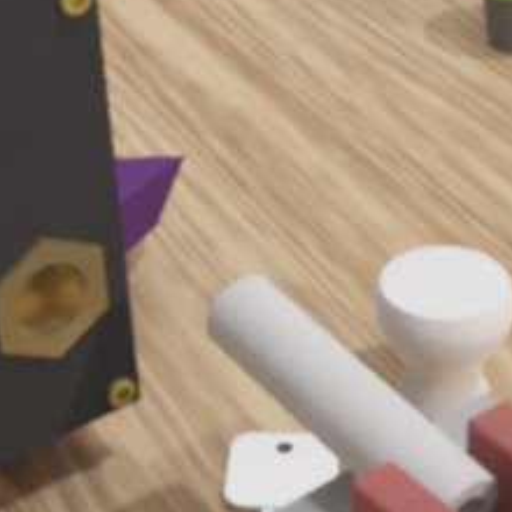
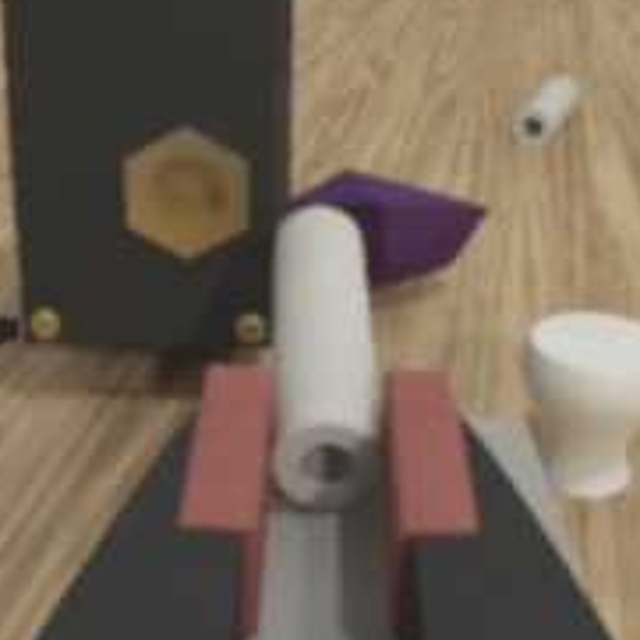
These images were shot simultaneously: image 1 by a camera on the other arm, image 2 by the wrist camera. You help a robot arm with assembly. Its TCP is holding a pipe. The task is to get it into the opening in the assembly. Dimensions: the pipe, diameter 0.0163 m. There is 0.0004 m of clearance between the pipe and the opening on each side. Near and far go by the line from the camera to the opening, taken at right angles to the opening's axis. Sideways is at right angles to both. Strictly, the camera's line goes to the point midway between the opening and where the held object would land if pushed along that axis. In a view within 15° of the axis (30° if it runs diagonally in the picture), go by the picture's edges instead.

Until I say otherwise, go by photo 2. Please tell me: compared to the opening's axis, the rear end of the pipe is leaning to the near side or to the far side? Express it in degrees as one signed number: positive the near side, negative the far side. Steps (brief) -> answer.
If it were straight, the pipe would be seen about 21° from end-on
It's seen about 29° from end-on
Its rear end leans 29 - 21 = 8° to the far side, so its tip points to the near side
Final answer: -8
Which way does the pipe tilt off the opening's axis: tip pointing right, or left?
Left
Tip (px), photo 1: (239, 310)
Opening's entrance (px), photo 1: (51, 299)
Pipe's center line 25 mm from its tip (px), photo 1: (318, 382)
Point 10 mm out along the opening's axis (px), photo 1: (76, 322)
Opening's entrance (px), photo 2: (186, 194)
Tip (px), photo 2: (318, 245)
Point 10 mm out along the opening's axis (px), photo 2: (180, 210)
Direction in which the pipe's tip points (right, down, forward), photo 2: [-0.03, -0.52, 0.85]
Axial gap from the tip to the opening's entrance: 26.3 mm
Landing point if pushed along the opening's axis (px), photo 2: (319, 199)
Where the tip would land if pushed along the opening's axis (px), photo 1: (167, 253)
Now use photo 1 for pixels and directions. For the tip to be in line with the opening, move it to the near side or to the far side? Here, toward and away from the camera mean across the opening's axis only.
Near side
